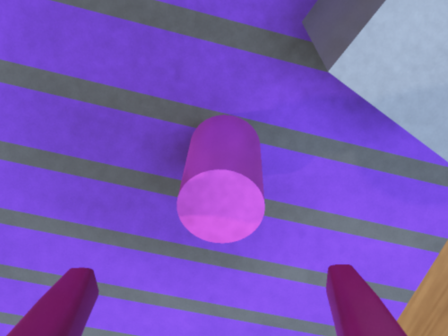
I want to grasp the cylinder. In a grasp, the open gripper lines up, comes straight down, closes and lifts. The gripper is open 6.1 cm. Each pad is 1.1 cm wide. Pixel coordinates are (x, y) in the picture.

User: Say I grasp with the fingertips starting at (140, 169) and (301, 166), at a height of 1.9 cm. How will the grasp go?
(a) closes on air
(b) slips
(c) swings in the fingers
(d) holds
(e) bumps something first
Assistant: d
